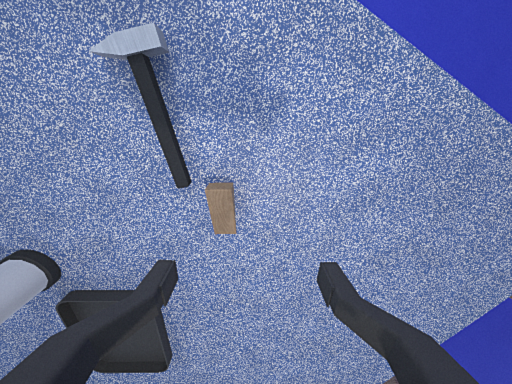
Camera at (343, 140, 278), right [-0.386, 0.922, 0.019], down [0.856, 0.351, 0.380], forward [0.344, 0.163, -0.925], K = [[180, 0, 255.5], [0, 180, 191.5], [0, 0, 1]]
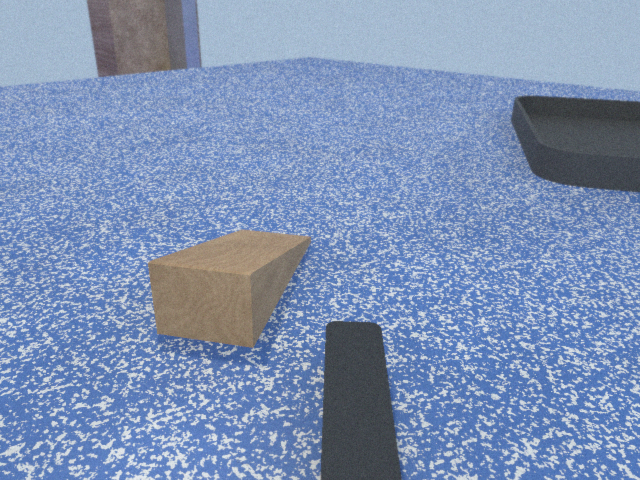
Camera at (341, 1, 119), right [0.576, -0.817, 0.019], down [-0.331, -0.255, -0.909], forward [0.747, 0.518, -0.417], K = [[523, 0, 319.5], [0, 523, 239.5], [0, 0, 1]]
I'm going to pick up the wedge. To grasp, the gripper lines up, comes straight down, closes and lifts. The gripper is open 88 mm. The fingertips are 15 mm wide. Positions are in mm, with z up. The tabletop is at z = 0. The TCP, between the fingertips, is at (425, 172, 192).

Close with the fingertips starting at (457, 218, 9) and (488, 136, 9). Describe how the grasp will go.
A finger hits the wedge on the way in.
